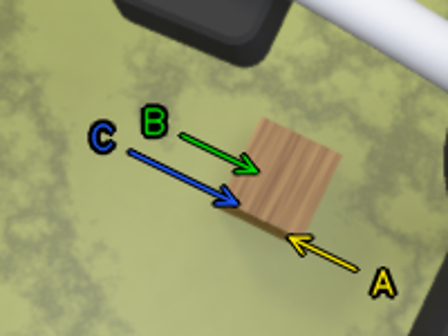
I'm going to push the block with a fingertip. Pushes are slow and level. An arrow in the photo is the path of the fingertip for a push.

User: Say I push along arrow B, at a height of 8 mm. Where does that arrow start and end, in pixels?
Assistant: From [181, 135] to [255, 171]

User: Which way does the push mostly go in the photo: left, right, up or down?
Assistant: right

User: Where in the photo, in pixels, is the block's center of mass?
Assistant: [279, 181]

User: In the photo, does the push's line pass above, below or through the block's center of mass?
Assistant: Through it

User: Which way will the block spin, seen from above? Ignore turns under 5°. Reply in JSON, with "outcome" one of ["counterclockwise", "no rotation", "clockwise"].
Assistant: {"outcome": "no rotation"}
